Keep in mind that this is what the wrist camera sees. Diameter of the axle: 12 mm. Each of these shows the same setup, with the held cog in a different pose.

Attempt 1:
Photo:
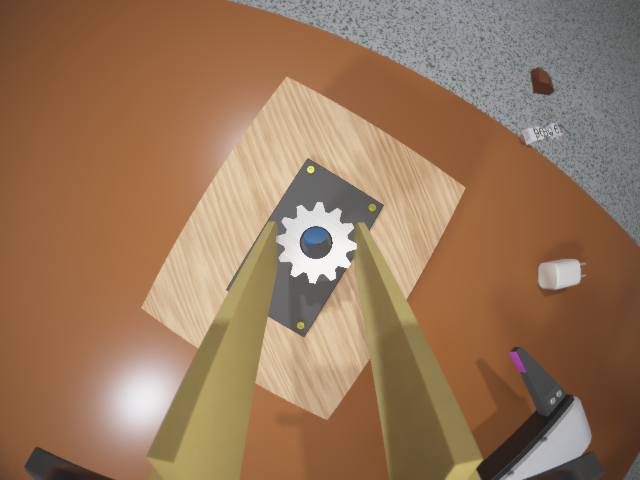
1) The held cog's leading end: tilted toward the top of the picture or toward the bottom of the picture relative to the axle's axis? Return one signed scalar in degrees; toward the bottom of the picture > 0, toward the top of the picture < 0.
-2
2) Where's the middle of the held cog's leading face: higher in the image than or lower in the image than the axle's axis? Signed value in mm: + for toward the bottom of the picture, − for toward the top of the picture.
5.6
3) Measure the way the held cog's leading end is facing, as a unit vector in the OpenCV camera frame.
[-0.01, 0.00, 1.00]
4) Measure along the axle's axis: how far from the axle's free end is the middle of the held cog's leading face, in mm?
Hard to tell when looking along the axis: probably 0 to 15 mm. A side view would settle it.

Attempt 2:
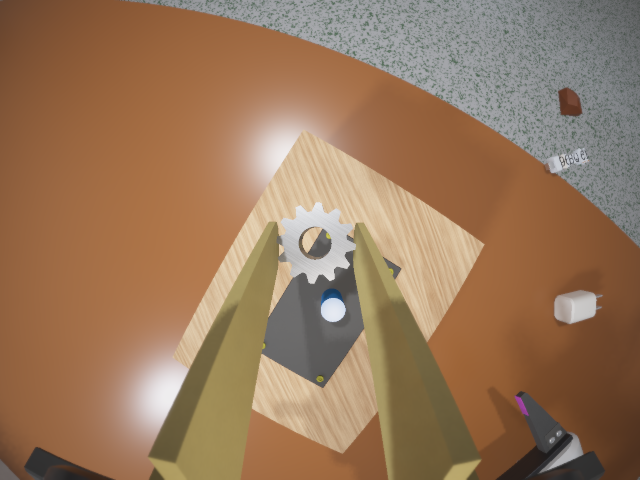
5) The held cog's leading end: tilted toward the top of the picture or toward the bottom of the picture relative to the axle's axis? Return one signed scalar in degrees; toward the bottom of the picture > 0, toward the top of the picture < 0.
-1
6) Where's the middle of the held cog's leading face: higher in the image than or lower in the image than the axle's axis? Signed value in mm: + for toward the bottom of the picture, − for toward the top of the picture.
-33.3
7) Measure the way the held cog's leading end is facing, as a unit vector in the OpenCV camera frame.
[0.05, -0.02, 1.00]
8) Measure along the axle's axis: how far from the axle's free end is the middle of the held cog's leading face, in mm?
Hard to tell when looking along the axis: probably 5 to 22 mm. A side view would settle it.

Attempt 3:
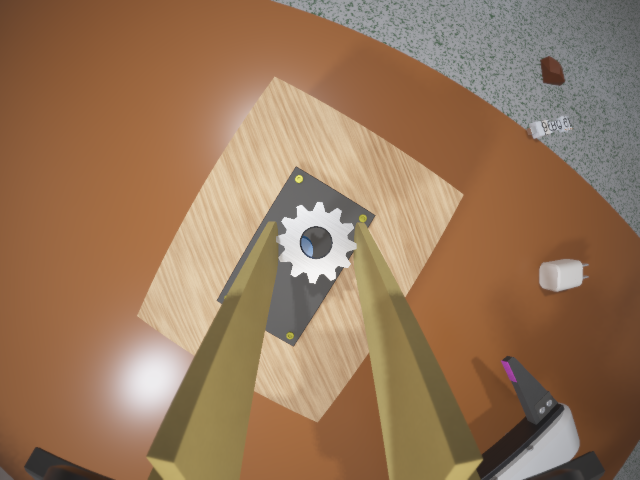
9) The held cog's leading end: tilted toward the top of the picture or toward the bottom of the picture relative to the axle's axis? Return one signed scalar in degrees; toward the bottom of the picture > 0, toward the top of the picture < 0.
3
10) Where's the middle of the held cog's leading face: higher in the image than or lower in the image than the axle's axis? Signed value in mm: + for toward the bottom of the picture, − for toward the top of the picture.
-3.9
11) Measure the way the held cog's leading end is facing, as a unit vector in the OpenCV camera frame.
[-0.01, 0.00, 1.00]
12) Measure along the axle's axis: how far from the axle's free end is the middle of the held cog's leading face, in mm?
Hard to tell when looking along the axis: probably 0 to 12 mm. A side view would settle it.
